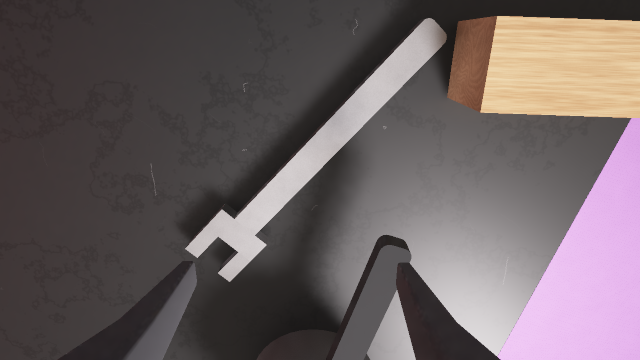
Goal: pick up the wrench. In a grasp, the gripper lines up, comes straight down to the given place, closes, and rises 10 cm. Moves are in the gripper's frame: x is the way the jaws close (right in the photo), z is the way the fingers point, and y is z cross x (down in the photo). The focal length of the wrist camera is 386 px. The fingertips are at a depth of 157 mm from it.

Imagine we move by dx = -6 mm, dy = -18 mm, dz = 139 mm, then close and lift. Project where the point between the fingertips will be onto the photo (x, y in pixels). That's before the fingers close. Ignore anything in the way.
(300, 144)

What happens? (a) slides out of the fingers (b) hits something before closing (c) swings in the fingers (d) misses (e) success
c
